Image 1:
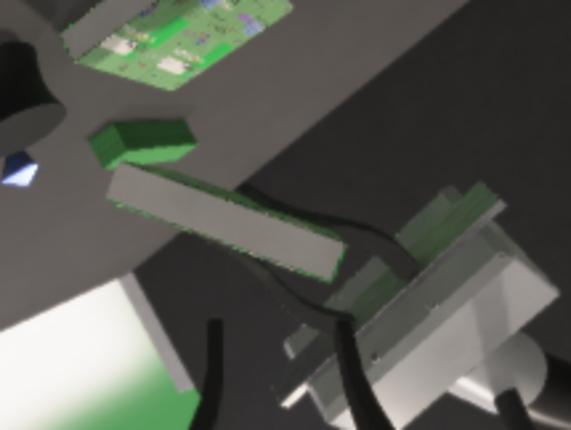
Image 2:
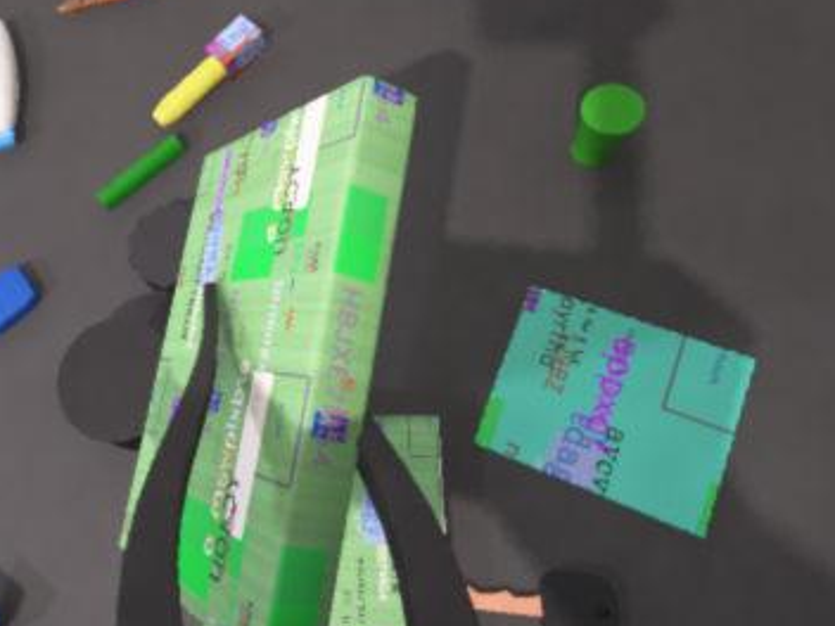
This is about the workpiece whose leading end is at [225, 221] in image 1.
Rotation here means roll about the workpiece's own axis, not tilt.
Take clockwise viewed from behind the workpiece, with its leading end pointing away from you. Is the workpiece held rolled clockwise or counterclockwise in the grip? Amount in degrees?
clockwise, 23°
